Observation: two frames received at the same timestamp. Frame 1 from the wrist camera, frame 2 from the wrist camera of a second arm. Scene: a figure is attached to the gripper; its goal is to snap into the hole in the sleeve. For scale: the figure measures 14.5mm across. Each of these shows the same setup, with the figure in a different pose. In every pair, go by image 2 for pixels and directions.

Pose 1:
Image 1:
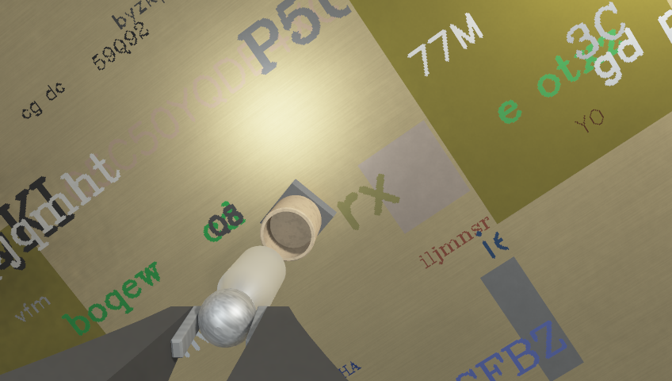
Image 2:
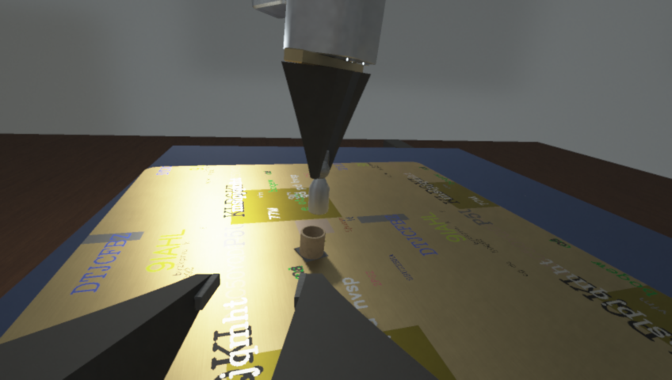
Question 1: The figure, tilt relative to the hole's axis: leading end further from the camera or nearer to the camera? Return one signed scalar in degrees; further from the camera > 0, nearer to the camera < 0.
-0.2

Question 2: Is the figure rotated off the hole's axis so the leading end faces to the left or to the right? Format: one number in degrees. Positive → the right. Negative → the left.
+1.8

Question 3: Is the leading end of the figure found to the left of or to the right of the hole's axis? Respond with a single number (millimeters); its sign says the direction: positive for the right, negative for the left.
+2.3

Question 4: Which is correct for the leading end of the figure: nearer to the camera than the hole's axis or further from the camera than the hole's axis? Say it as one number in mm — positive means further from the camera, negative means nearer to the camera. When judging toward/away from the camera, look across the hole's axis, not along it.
-4.8
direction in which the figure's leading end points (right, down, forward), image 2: [-0.07, 0.91, 0.40]

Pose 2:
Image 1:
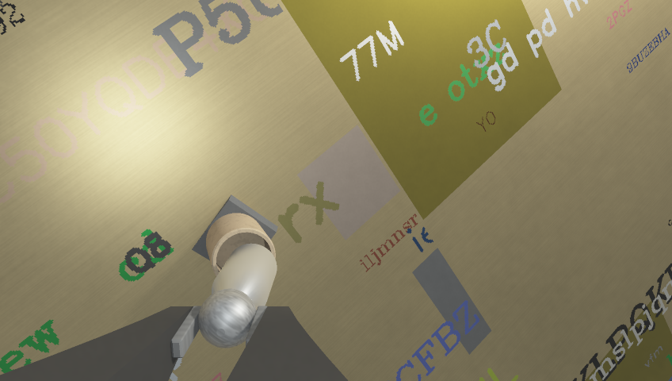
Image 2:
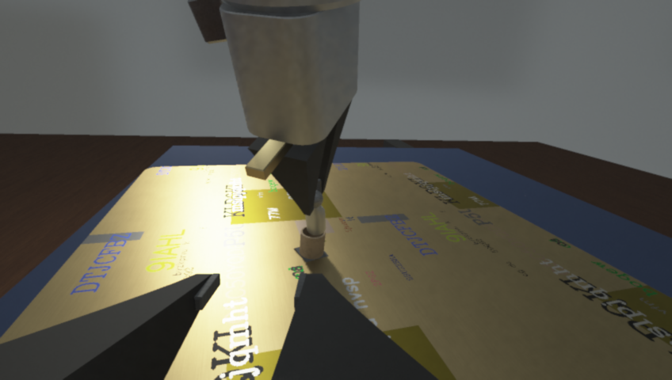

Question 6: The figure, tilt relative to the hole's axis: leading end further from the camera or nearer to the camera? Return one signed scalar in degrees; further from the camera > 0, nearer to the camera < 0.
+19.4

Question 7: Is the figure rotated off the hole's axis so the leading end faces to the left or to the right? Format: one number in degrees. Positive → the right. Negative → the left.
+6.7

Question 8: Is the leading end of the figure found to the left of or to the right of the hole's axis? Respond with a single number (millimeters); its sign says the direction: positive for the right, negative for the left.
+2.2

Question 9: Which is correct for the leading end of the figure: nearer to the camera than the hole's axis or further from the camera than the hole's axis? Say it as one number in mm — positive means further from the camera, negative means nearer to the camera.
+1.2
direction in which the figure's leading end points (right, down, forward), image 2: [0.02, 0.73, 0.69]

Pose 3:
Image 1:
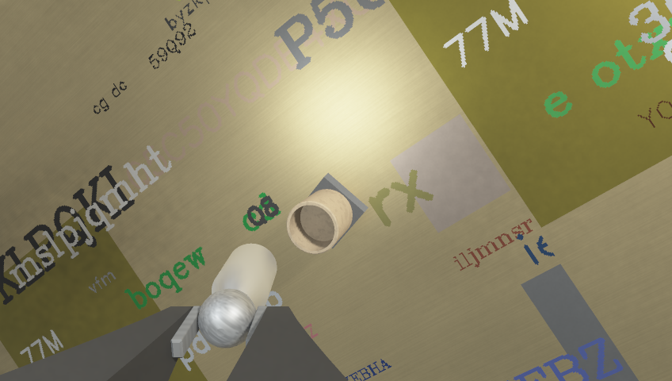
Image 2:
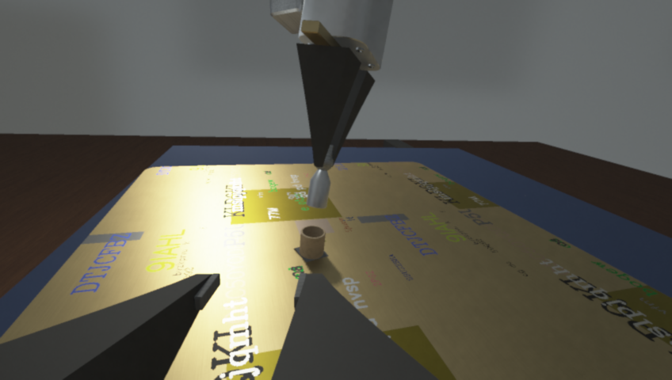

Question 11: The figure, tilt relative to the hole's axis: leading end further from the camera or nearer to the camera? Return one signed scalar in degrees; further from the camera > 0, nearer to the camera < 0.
-16.2

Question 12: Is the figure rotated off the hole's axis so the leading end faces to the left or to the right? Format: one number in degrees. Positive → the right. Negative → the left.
-4.8

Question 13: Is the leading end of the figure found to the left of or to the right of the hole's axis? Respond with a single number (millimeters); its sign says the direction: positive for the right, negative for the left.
+0.6

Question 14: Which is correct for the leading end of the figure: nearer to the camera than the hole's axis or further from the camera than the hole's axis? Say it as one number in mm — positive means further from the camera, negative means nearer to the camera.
-9.7
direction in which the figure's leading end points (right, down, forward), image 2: [-0.17, 0.98, 0.13]

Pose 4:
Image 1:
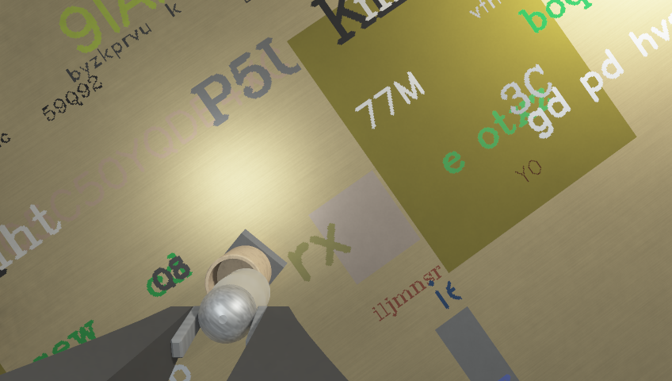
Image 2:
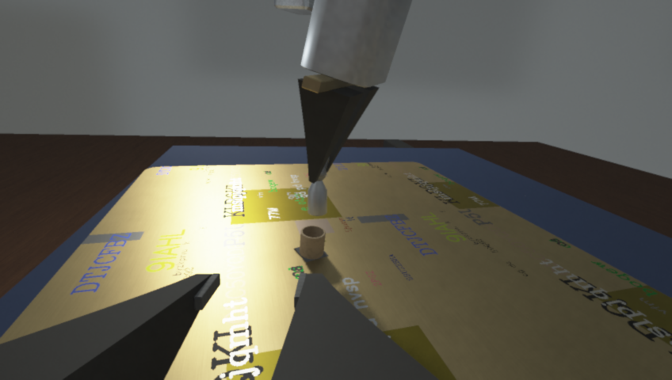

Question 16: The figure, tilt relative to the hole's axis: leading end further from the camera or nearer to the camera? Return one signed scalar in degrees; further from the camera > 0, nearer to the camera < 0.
-6.4

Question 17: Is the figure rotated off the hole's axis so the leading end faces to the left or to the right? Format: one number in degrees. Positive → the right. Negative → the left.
+4.3

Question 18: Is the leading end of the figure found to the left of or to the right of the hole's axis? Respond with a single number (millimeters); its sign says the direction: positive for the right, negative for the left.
+1.9

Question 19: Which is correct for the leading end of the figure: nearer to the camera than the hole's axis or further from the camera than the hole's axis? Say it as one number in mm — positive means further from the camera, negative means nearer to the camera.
+6.5
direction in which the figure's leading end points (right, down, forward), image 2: [-0.02, 0.95, 0.30]

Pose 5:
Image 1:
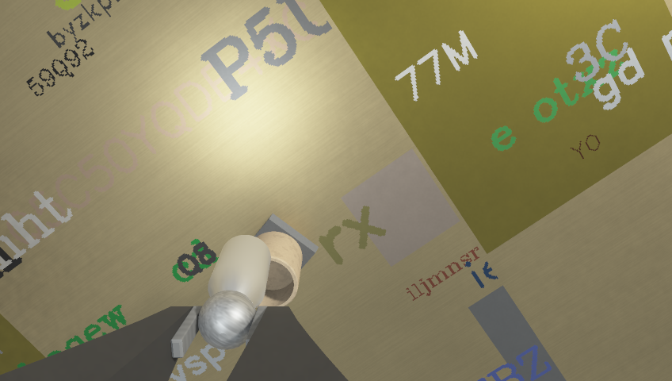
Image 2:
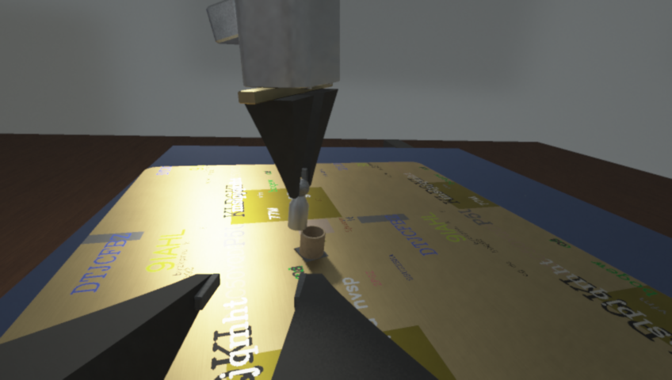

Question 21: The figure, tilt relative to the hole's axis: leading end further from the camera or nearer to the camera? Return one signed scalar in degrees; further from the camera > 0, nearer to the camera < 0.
-2.9

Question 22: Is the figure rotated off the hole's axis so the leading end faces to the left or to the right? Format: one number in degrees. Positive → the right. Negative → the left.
-1.1

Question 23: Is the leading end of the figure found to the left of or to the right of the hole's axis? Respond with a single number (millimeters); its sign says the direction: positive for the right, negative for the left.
-12.3

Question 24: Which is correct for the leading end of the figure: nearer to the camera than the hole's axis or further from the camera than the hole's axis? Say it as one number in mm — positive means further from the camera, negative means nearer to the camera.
-0.5
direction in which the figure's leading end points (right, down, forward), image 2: [-0.12, 0.93, 0.36]

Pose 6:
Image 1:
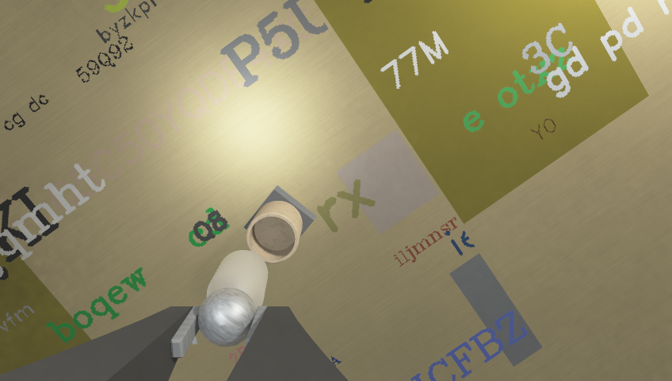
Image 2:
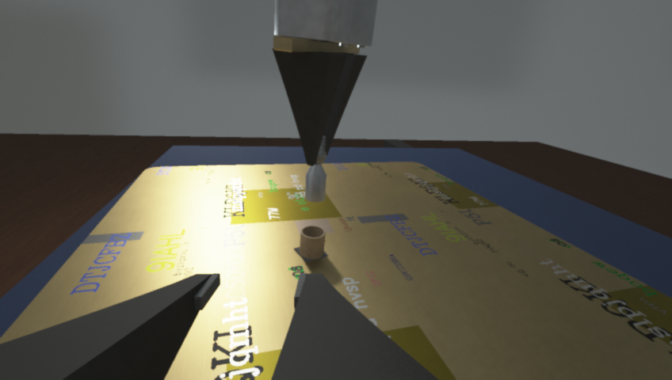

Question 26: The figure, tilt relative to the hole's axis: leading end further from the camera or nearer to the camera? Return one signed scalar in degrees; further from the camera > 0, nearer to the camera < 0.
-6.2

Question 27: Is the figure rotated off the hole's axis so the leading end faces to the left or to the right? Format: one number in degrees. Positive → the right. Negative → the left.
+2.3

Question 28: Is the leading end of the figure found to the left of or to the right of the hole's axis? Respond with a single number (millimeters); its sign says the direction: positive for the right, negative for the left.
-0.6

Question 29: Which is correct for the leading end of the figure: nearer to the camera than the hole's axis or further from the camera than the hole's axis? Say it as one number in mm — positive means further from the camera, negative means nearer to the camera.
-4.5
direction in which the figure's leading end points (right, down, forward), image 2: [-0.06, 0.95, 0.31]
